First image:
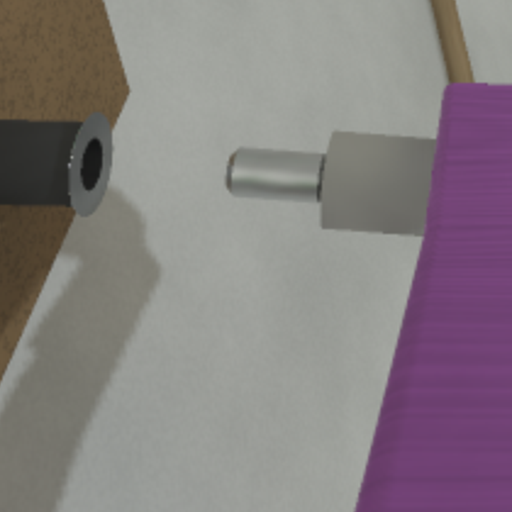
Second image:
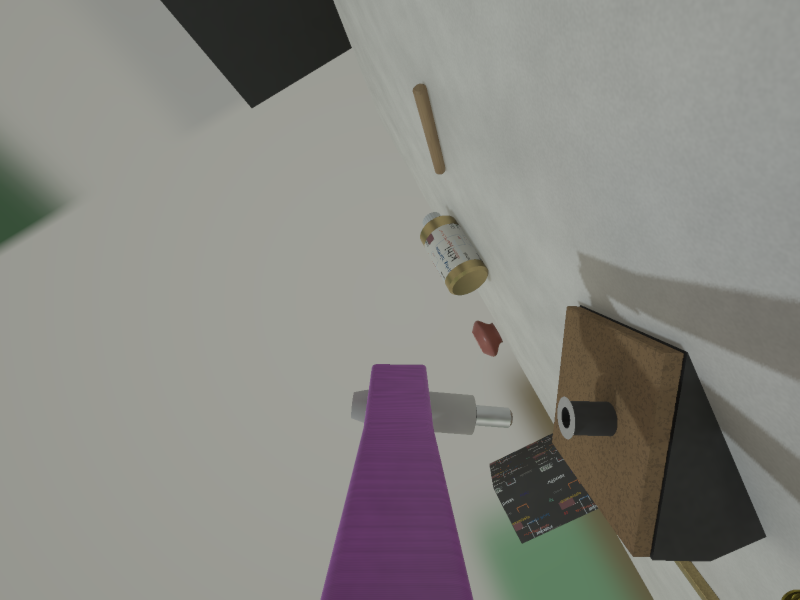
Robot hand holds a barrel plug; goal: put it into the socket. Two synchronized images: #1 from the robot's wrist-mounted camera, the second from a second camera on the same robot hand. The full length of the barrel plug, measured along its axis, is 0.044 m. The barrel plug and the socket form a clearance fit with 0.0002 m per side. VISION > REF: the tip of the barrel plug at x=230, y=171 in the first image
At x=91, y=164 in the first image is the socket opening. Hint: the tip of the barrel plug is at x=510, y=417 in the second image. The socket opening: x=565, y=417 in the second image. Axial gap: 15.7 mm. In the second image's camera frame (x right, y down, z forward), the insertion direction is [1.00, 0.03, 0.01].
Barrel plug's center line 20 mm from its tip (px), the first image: x=408, y=185
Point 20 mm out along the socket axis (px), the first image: x=269, y=168
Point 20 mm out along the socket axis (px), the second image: x=494, y=416
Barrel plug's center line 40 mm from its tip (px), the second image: x=367, y=406
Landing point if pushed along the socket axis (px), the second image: x=566, y=419
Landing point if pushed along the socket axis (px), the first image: x=89, y=167
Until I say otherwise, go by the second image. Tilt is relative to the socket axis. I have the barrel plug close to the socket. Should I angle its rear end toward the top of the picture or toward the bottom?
Bottom
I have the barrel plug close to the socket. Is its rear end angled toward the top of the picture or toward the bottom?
Top
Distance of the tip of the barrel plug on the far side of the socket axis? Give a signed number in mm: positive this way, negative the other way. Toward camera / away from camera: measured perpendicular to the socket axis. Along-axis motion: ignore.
-1
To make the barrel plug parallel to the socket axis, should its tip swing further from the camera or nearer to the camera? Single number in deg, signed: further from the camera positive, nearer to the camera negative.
-2
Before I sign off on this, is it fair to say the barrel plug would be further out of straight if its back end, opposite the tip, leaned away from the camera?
No
